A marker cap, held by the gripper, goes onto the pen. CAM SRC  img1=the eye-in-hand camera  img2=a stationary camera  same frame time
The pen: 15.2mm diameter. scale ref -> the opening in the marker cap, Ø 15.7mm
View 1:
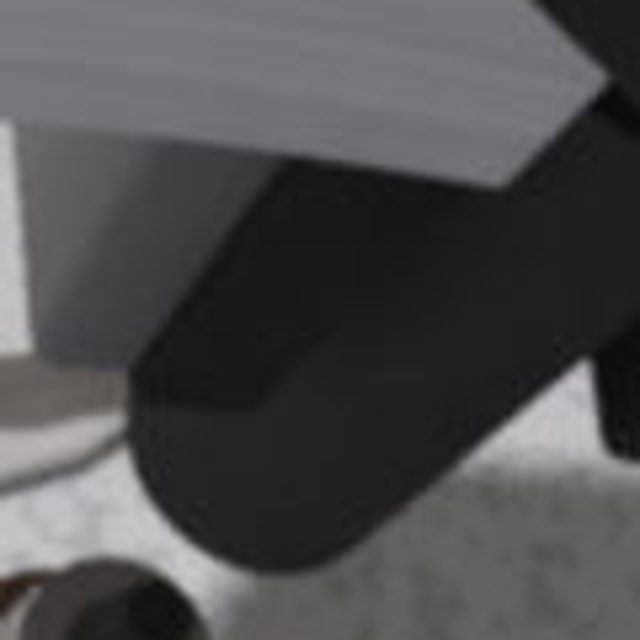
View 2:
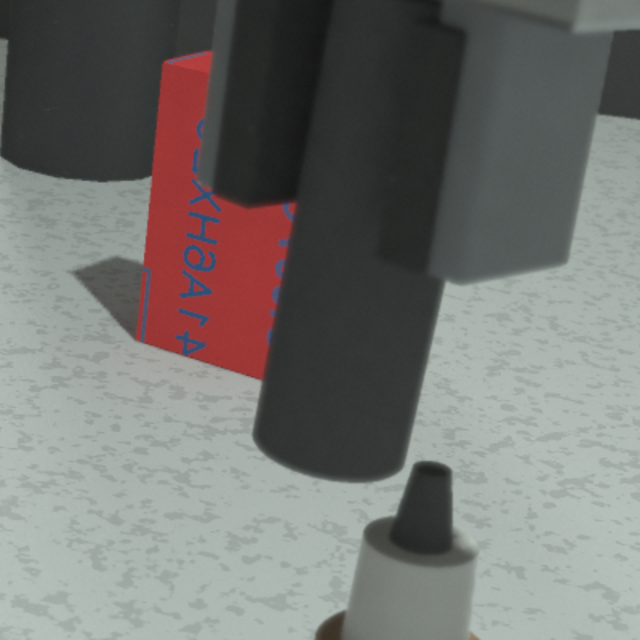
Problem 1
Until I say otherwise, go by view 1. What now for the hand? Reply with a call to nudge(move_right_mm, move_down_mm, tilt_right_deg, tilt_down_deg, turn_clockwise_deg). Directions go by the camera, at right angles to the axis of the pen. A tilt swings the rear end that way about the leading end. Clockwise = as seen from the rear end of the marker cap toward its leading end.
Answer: nudge(-6.7, 11.0, 3, -2, 0)
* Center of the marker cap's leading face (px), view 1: x=259, y=442
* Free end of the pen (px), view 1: x=160, y=614
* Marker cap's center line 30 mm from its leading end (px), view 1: x=442, y=230
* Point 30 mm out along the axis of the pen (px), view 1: x=354, y=432
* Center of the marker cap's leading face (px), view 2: x=328, y=449
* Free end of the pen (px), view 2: x=432, y=468
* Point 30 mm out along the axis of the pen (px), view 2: x=472, y=220
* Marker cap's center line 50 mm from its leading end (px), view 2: x=417, y=16
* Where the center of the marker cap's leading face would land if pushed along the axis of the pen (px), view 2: x=325, y=467
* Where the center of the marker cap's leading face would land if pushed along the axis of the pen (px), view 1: x=247, y=455
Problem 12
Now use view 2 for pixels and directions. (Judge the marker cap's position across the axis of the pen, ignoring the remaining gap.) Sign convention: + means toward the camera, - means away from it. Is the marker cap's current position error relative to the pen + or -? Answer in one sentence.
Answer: The error is +.
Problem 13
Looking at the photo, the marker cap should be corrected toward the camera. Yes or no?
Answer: No
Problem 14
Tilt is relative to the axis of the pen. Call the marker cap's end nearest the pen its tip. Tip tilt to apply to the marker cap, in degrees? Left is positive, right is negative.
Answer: -3°
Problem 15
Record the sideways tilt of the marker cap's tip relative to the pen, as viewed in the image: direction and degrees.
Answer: Left, 3°
